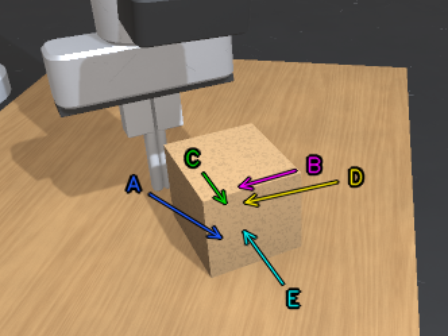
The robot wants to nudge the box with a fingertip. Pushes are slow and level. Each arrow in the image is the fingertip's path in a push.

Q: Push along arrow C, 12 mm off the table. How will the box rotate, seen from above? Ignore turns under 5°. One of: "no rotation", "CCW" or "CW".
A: no rotation
